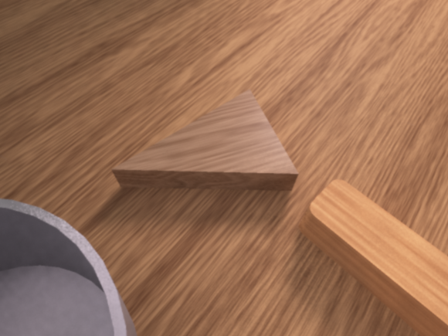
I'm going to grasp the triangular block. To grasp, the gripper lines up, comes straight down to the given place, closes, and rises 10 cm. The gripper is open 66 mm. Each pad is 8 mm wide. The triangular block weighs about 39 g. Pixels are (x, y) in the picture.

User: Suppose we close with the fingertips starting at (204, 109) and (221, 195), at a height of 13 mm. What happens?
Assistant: It's held firmly, and lifts cleanly.
